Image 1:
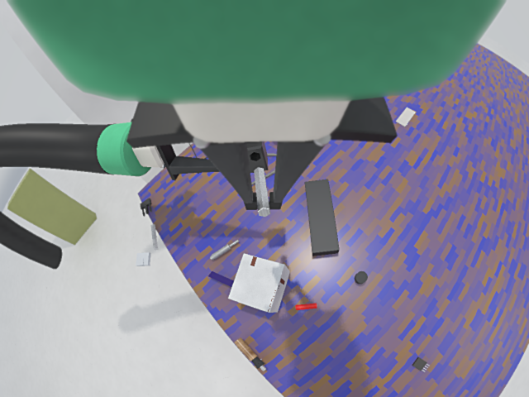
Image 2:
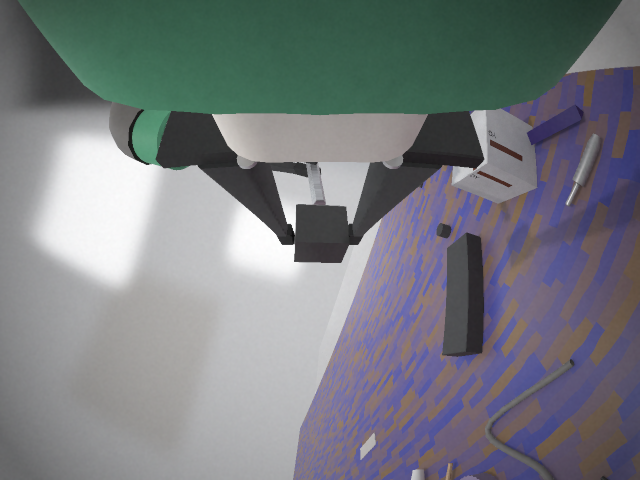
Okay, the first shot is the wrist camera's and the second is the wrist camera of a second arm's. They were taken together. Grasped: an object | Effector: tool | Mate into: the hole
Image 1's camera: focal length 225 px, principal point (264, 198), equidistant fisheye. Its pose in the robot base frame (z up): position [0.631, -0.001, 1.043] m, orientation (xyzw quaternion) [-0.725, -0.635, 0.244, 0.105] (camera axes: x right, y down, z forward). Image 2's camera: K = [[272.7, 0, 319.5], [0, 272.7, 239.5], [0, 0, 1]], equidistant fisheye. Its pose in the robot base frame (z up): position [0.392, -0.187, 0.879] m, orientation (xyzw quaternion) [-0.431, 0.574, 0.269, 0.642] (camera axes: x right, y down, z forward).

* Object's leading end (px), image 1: (259, 171)
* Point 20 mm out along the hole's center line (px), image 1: (255, 170)

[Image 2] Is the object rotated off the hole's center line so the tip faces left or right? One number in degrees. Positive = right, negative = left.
+6

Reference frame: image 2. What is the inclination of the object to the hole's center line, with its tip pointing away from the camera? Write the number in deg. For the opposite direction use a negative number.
-4

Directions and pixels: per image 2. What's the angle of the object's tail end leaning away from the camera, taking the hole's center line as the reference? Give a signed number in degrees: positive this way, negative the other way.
+4

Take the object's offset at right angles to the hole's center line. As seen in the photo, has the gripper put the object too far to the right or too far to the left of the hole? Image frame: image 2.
It has put it too far to the right.

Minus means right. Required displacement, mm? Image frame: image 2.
6.2 mm
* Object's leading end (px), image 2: (319, 204)
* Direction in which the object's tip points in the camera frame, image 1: [-0.09, -0.66, 0.74]
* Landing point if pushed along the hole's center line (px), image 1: (259, 161)

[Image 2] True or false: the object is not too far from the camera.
False

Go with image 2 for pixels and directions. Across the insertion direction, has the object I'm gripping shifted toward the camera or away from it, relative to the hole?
It has shifted away from the camera.
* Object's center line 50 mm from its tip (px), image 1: (264, 209)
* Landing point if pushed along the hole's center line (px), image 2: (319, 221)
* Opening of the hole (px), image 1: (255, 156)
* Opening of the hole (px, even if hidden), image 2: (310, 219)
